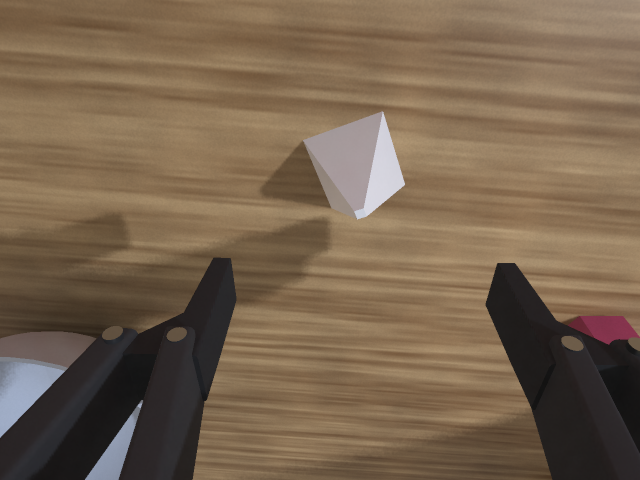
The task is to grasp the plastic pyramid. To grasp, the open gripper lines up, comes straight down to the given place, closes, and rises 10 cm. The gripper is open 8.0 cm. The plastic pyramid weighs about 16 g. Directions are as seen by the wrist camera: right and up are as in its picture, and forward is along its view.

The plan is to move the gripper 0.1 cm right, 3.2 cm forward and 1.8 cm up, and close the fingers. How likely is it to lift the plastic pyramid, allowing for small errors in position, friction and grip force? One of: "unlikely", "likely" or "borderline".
unlikely
